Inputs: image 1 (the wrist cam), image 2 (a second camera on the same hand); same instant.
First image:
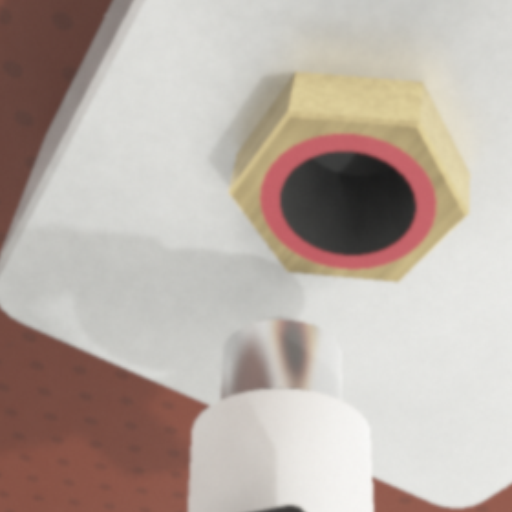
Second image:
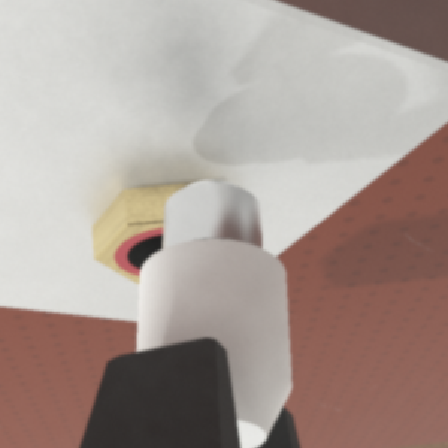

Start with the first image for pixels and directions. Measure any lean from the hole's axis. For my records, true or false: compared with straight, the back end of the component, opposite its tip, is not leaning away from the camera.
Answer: False
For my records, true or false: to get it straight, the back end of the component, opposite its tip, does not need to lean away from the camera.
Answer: True
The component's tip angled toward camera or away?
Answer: toward
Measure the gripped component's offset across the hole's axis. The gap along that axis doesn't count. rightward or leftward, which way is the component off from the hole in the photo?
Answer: leftward
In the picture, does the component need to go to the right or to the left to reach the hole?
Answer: It needs to go to the right.
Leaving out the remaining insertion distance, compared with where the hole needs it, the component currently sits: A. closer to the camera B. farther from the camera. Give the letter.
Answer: B
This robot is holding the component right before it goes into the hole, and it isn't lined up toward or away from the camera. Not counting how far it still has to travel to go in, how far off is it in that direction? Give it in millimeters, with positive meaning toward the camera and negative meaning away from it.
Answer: -21 mm
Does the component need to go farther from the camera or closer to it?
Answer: Closer to the camera, by 21 mm.
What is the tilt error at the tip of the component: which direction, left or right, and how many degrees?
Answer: Left, 7°
